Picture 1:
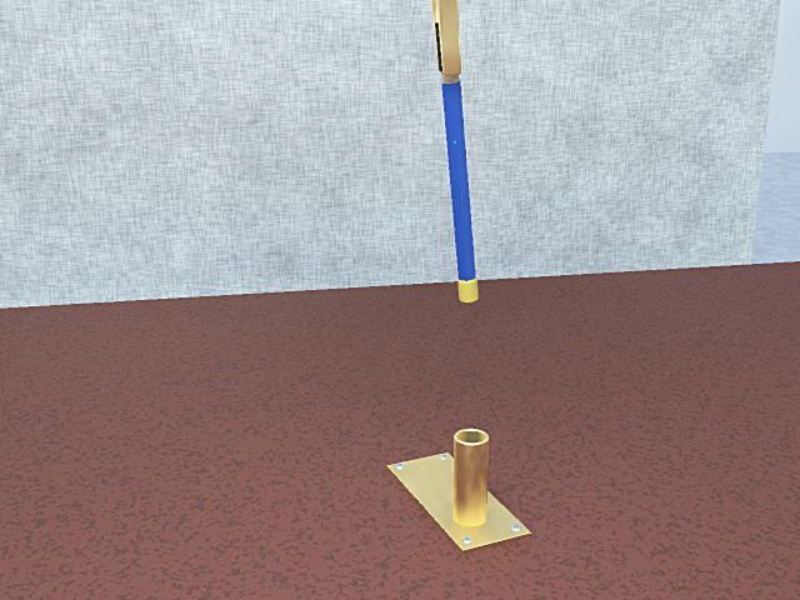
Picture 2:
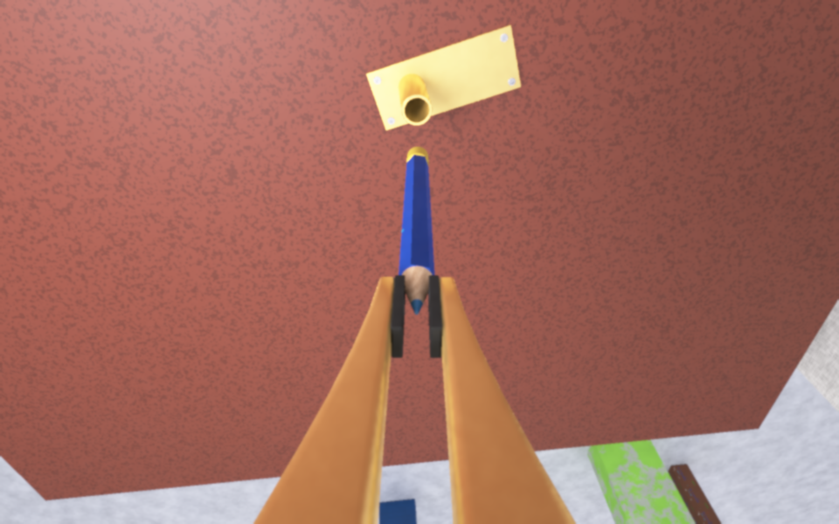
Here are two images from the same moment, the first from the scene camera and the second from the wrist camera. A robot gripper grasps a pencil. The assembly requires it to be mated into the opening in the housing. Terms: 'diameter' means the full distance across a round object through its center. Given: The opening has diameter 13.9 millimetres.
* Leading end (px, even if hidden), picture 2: [417, 156]

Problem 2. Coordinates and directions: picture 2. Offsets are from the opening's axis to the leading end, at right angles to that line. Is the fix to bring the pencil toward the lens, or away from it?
Away from the lens, 4.4 mm.

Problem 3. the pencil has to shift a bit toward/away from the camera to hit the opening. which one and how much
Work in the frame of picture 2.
away, 4.4 mm

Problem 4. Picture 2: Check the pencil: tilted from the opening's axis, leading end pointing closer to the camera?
No
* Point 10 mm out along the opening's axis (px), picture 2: [418, 116]
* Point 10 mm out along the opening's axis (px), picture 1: [471, 417]
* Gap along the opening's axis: 72.1 mm
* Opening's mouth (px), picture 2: [416, 110]
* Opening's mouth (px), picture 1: [471, 436]
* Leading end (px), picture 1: [469, 300]

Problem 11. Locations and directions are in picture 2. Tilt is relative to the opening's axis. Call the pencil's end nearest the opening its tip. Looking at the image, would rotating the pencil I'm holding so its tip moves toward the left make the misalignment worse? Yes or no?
No

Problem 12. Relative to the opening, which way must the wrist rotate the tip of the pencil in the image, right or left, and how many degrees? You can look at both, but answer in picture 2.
Left, 3 degrees
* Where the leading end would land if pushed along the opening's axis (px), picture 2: [408, 104]
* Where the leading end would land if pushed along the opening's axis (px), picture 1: [466, 441]
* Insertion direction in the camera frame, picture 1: [0.00, 0.95, 0.32]
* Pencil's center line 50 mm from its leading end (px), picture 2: [417, 200]
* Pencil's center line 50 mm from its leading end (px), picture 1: [460, 196]

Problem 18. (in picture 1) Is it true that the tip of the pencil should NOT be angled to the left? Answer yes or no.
no

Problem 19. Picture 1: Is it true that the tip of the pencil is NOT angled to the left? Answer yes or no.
yes
